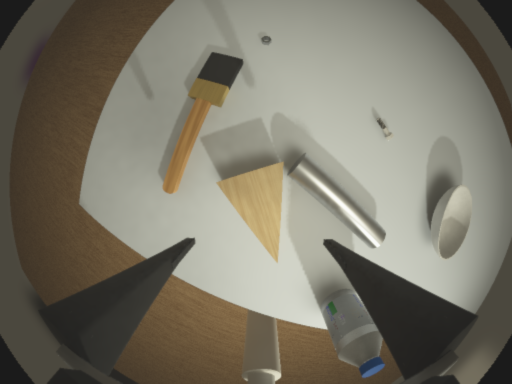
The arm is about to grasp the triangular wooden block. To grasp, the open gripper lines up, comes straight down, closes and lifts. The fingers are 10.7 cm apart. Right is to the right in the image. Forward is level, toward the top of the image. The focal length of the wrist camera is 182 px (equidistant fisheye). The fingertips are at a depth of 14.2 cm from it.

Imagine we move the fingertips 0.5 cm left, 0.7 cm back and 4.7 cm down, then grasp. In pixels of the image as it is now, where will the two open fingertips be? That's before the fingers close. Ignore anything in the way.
(206, 230) and (304, 231)

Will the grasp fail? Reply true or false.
true

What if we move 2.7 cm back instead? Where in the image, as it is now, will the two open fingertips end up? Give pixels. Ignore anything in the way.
(198, 267) and (319, 268)

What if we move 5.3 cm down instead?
(211, 222) and (308, 223)
